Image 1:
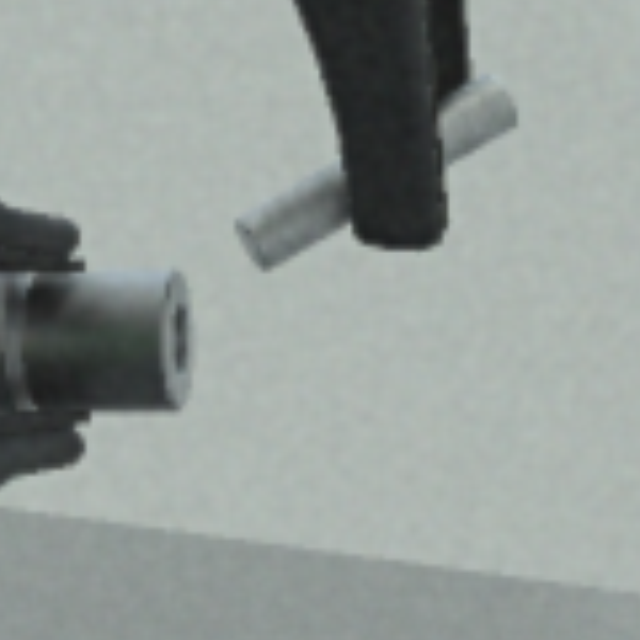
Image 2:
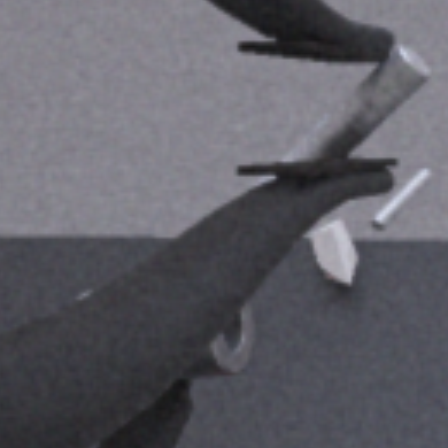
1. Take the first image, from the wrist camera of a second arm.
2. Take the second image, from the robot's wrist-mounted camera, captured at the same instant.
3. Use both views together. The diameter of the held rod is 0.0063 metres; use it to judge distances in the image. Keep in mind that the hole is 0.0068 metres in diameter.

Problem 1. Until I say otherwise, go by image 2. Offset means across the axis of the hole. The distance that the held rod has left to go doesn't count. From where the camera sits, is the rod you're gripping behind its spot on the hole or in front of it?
Behind
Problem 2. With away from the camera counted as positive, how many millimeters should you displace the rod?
-6.2 mm
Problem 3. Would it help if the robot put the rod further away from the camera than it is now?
No
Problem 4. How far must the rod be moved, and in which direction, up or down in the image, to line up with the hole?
16.7 mm down
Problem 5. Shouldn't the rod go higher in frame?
No
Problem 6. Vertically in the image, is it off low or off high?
High
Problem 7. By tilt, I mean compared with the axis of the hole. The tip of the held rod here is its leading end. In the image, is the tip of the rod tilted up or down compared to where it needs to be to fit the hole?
down
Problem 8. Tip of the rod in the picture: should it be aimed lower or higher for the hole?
higher
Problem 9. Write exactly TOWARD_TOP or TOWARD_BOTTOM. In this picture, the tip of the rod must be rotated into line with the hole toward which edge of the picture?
TOWARD_TOP
